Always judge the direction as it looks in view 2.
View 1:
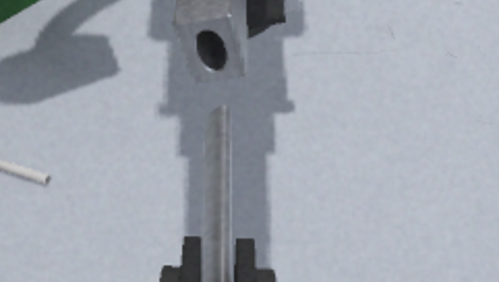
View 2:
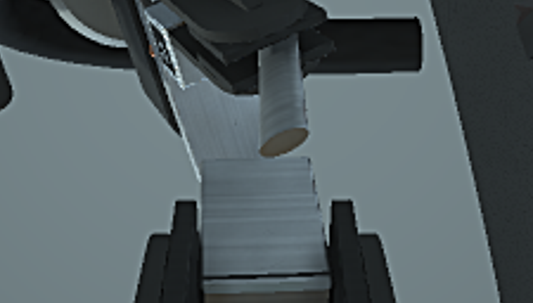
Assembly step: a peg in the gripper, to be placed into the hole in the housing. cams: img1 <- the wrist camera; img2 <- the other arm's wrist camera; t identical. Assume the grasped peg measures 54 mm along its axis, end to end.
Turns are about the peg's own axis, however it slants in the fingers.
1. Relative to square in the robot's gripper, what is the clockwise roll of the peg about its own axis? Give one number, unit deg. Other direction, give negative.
-16
